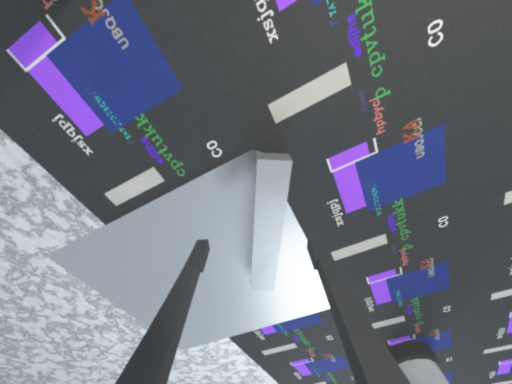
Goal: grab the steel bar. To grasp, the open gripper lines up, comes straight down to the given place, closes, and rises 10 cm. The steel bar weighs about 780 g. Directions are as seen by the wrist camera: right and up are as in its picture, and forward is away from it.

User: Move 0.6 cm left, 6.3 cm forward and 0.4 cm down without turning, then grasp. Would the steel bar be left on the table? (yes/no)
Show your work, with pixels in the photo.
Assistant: Open fingertips: (218, 232) and (286, 230)
Their height above the table: 0.6 cm
Way in: clear.
The fingers overlap it by 1.4 cm from their tips.
Width at the pads: 2.9 cm
Once gripped, the pads press on it head-on.
Weight: about 780 g
Center of mass: (266, 231), 0.2 cm horizontally from the middle of where it's gripped
The pads can hold that.
Answer: no

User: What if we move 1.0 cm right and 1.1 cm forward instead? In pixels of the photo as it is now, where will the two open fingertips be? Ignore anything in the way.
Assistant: (224, 240) and (315, 238)

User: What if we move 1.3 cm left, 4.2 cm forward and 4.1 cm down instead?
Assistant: (206, 273) and (281, 272)

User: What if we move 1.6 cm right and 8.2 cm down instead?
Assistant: (230, 351) and (328, 349)

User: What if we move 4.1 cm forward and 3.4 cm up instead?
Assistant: (219, 198) and (295, 196)
